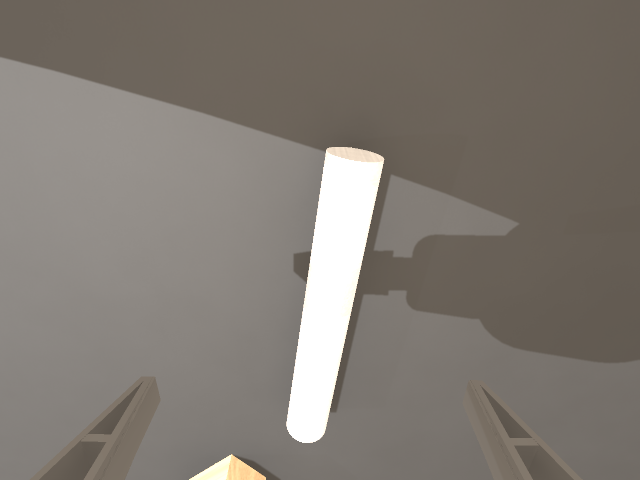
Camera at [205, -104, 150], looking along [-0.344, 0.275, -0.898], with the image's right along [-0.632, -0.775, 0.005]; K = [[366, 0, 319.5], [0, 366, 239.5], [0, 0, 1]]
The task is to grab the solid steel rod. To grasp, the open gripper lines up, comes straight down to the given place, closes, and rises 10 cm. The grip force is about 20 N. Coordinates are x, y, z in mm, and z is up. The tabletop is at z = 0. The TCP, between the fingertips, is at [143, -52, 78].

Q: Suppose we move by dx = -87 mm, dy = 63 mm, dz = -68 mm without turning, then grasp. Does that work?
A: No.
